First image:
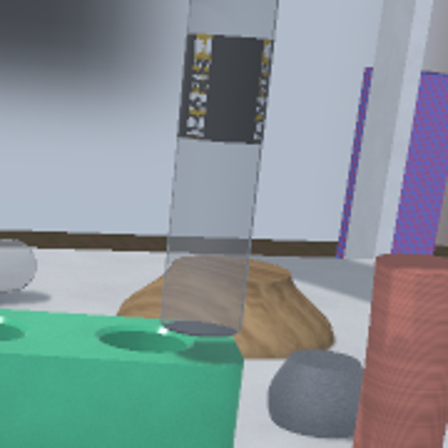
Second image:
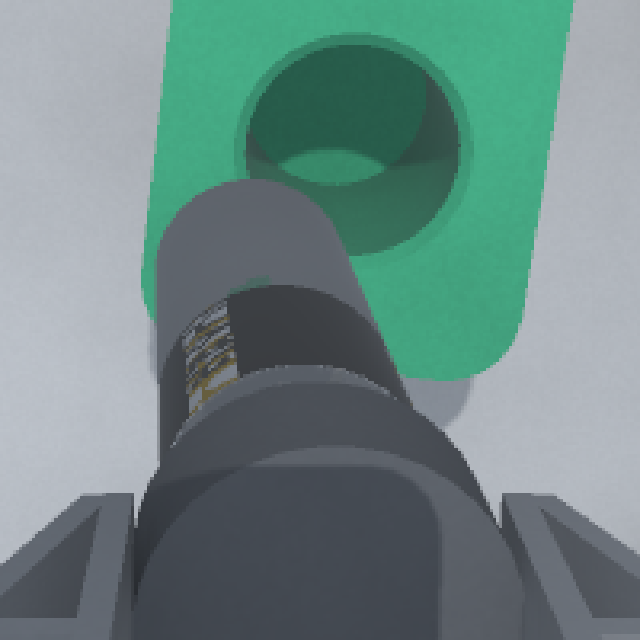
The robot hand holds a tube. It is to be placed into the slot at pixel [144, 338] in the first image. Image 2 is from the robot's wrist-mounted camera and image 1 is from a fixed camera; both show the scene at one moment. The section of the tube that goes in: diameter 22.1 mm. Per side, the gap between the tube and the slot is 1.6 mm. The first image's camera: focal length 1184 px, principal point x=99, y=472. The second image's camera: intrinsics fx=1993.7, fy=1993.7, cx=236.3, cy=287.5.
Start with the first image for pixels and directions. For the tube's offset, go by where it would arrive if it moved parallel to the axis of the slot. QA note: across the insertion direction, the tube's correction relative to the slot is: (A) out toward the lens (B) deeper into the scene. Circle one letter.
B

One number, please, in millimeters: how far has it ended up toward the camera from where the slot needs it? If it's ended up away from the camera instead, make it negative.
+8.9 mm

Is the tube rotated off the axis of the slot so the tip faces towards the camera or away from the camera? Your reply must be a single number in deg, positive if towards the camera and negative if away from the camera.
2.7

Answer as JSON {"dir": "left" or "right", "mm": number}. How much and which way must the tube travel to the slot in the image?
{"dir": "left", "mm": 15.1}

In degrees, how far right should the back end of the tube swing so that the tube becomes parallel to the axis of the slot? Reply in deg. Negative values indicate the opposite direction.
0.4

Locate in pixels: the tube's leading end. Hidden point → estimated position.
x=200, y=329

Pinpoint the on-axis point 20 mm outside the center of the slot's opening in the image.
x=151, y=268

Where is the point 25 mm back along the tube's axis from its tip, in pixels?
x=209, y=236

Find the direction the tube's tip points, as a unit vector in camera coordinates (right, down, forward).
[-0.07, 0.94, 0.33]

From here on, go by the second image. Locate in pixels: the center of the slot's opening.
x=353, y=153

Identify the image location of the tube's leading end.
x=249, y=270

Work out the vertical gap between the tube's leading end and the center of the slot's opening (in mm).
6.5

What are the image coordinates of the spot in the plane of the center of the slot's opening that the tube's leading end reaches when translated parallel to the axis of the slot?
x=249, y=257

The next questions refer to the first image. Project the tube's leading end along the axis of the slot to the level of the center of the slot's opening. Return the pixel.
x=197, y=352
